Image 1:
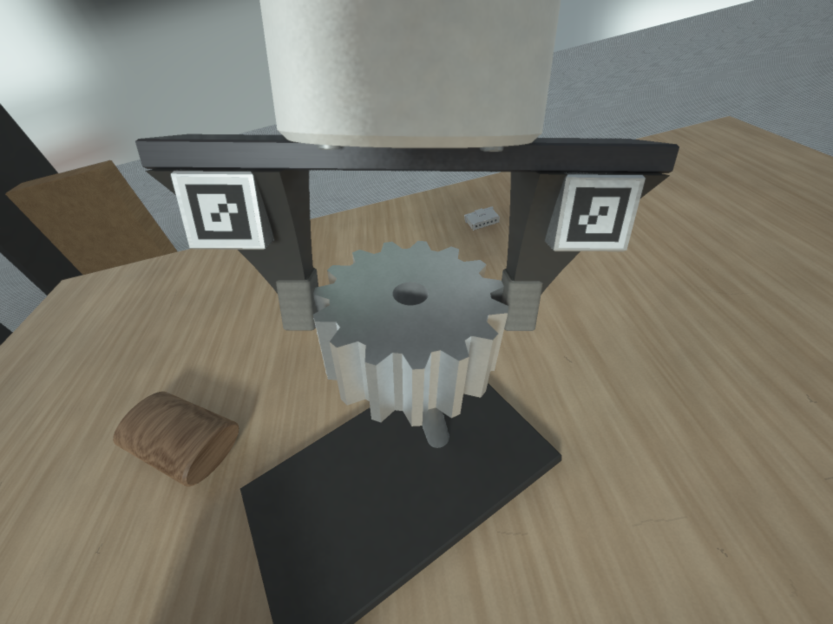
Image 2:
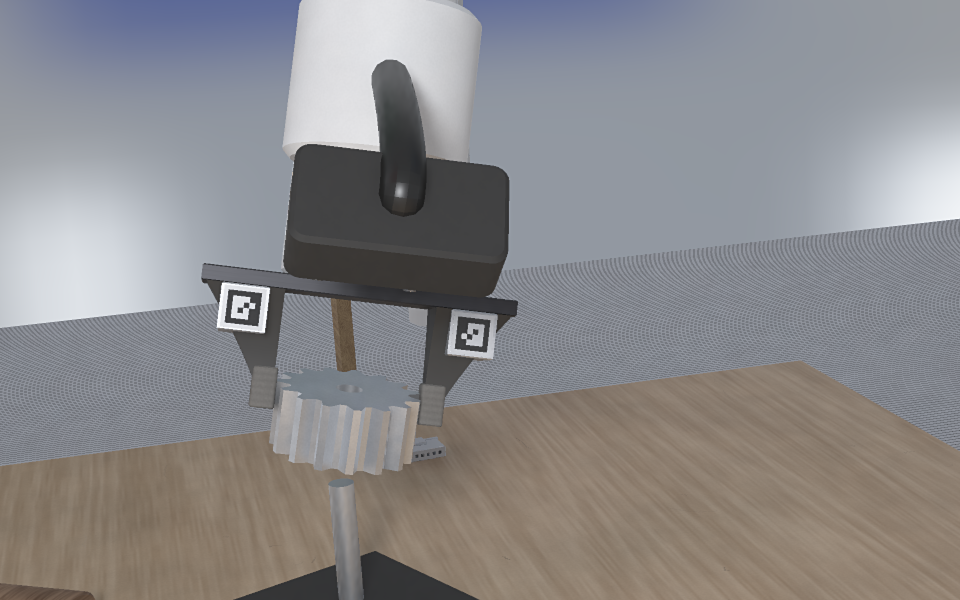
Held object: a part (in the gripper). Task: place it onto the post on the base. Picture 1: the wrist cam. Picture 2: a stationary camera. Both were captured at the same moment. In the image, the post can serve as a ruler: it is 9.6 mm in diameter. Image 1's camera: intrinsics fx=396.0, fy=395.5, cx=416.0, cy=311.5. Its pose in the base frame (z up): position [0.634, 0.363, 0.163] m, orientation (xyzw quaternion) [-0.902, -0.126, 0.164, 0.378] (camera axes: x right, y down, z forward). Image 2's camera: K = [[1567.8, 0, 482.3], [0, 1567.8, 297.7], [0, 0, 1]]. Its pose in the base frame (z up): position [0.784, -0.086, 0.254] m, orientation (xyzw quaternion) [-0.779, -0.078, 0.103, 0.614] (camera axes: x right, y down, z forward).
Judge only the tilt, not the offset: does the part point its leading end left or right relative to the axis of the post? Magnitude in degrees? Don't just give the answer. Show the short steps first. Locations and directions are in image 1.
Leading end at (410, 351)
20 mm back along its center line: (410, 303)
If it were straight, that would be at (395, 304)
The difference has a component of 14.5 px right
At about 3.55 px/mm, that's 14.5 / 3.55 = 4.1 mm
Its back end leans asin(4.1 / 20) = 12° that way, so its leading end points left
Final answer: 12° left
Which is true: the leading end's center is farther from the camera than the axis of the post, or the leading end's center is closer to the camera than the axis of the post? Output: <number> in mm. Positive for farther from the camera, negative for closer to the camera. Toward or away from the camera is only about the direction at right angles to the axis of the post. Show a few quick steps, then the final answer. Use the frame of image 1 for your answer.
Image 1: leading end at (410, 351), post at (416, 368)
Image 2: leading end at (340, 450), post at (341, 482)
Let g be the gap along the axis, d the offset away from image 1's camera, and s the offset to the right in image 1
s ≈ -0.1 mm
In image 1 it looks 5.7 mm out along the axis: 0.66 g + 0.76 d = 5.7
In image 2 it looks 12.0 mm out along the axis: 0.94 g + 0.32 d + 0.08 s = 12.0
Solving: g = 14.5 mm, d = -5.1 mm
Final answer: -5.1
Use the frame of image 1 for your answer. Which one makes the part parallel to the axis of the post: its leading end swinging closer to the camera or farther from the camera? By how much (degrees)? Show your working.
Leading end at (410, 351)
20 mm back along its center line: (410, 303)
If it were straight, that would be at (395, 304)
The difference has a component of 2.7 px closer to the camera
At about 2.26 px/mm, that's 2.7 / 2.26 = 1.2 mm
Its back end leans asin(1.2 / 20) = 3° that way, so its leading end points farther from the camera
Final answer: 3° closer
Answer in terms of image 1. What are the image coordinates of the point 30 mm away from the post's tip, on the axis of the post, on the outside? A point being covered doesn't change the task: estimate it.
(396, 305)
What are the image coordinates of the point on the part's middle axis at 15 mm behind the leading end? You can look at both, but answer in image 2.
(346, 411)
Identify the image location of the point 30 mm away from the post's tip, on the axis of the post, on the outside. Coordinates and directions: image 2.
(334, 406)
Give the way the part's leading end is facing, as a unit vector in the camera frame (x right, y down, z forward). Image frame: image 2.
[-0.15, 0.97, 0.21]
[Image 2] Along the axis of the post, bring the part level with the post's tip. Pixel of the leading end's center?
(344, 486)
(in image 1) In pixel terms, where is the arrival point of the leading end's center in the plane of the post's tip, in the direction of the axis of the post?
(419, 379)
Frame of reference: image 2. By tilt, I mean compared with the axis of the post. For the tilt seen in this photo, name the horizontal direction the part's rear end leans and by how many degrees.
Right, 12°
